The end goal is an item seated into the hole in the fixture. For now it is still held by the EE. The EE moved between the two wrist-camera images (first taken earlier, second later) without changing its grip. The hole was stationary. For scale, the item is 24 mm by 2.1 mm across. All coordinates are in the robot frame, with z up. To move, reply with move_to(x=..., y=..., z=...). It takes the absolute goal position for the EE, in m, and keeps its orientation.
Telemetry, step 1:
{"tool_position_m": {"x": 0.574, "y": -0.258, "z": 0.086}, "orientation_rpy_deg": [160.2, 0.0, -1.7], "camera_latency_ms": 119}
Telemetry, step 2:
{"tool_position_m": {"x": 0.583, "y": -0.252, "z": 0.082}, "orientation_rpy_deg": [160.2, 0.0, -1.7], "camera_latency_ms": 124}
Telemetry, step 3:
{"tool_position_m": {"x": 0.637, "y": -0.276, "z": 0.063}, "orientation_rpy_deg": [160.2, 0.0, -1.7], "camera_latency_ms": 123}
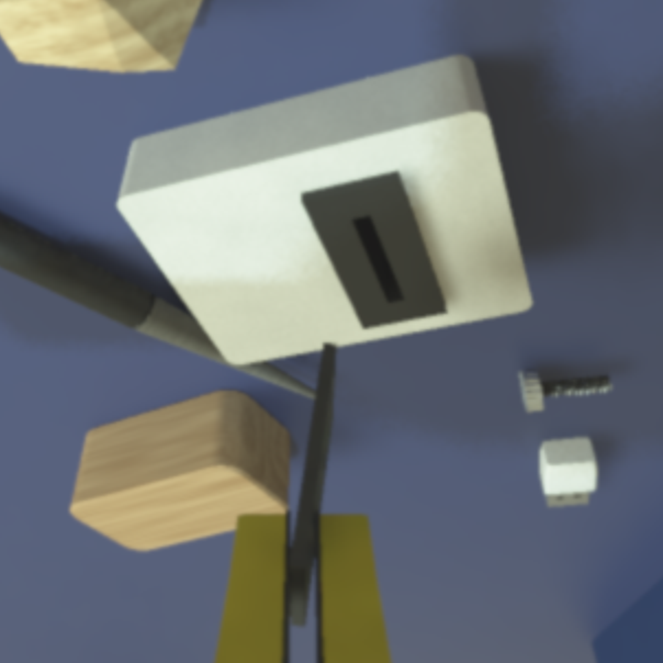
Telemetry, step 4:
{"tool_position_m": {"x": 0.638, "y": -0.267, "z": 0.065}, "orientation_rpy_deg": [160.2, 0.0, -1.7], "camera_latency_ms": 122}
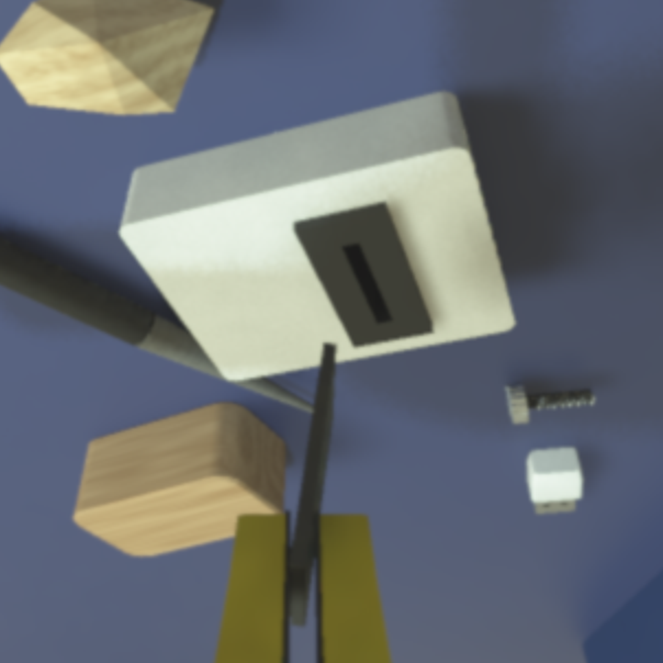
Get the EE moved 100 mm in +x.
move_to(x=0.738, y=-0.267, z=0.065)
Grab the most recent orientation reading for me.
[160.2, 0.0, -1.7]
